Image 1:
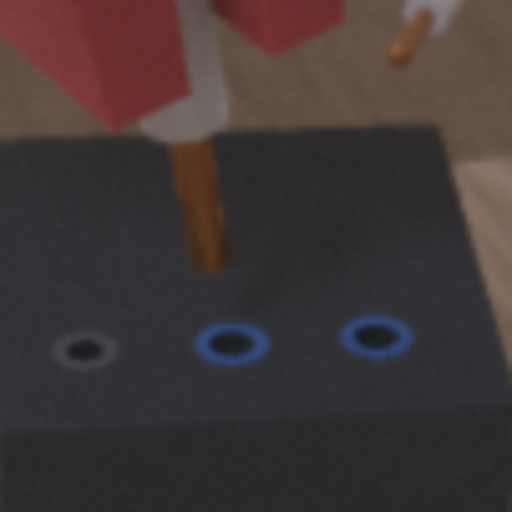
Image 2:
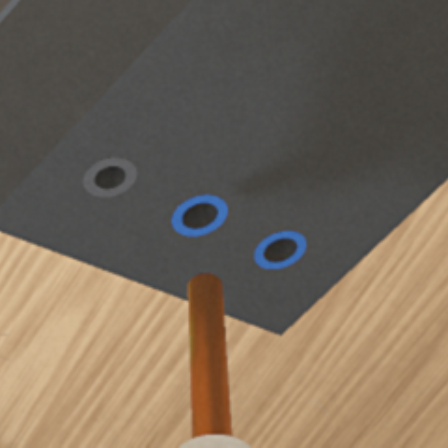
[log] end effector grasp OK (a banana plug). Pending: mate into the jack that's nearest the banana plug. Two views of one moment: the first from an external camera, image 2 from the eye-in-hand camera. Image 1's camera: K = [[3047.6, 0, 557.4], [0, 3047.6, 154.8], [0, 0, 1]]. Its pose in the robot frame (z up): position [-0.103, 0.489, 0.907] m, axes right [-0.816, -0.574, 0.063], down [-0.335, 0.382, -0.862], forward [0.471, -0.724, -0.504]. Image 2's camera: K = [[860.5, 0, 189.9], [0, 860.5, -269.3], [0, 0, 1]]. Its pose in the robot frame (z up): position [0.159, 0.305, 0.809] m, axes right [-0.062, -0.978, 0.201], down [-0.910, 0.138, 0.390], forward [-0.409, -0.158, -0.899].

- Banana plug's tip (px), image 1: (211, 265)
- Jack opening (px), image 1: (232, 343)
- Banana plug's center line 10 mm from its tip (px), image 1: (197, 184)
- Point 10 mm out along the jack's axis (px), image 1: (233, 259)
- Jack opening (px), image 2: (199, 215)
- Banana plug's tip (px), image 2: (205, 280)
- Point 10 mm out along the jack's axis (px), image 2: (218, 293)
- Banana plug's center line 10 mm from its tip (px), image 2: (209, 373)
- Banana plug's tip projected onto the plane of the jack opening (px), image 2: (188, 209)
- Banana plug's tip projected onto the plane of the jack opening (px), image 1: (211, 343)

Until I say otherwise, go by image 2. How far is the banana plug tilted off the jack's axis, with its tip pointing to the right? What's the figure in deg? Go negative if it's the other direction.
+9.6

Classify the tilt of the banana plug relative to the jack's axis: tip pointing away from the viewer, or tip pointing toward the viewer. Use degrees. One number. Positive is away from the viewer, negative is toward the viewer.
+3.6

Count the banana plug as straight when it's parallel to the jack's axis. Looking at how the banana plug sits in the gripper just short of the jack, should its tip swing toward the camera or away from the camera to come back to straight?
Its tip should swing 3.6° toward the camera.

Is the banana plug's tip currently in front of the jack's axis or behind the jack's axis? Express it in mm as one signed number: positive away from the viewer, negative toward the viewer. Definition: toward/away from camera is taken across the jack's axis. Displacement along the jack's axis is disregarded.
-1.7

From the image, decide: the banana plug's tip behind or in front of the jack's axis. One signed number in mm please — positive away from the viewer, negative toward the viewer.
-1.7

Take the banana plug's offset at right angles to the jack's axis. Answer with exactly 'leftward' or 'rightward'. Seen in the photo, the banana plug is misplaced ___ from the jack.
leftward

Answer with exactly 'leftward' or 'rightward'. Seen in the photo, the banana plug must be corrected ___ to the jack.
rightward

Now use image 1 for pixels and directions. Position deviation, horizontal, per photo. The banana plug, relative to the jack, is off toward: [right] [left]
Left

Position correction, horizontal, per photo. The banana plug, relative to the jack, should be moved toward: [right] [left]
Right
